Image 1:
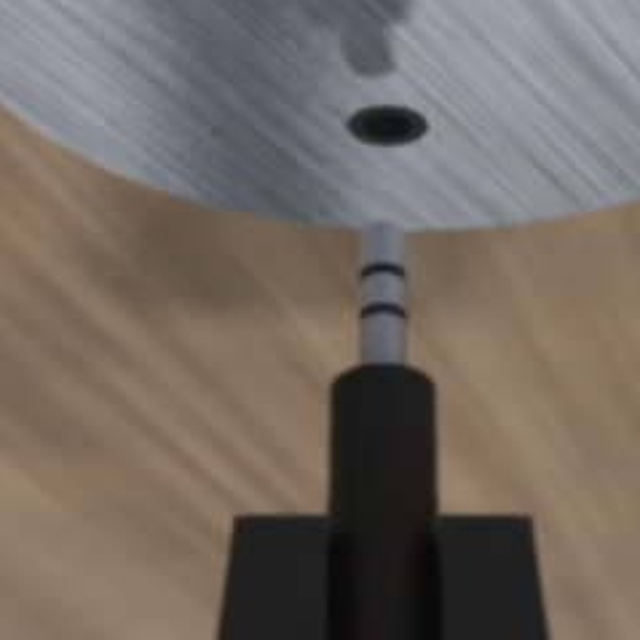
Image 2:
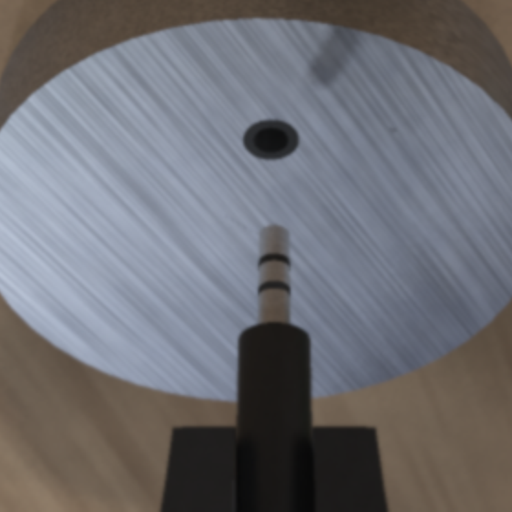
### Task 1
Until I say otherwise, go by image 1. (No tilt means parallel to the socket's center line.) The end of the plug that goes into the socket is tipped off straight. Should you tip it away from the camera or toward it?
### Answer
toward

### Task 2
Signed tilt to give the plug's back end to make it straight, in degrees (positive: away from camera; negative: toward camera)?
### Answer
+7.1°

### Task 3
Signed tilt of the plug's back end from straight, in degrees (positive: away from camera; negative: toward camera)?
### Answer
-7.1°

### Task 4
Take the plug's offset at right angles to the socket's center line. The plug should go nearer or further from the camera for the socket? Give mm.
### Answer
Further, 3.3 mm.
